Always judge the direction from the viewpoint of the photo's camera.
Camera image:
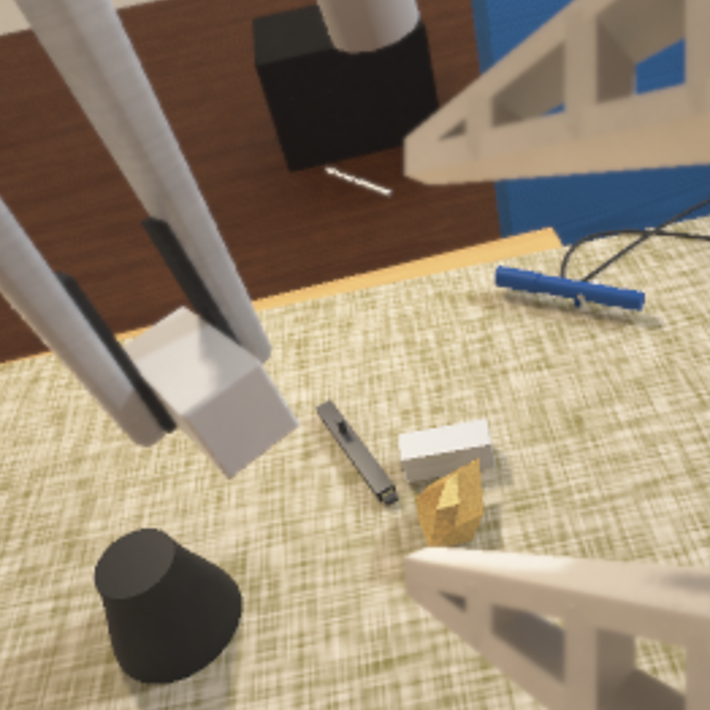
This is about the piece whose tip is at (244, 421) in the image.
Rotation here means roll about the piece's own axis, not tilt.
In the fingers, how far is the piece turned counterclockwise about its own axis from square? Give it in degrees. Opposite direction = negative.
1.7
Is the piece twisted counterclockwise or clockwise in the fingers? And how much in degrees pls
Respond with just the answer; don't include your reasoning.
1.7° counterclockwise
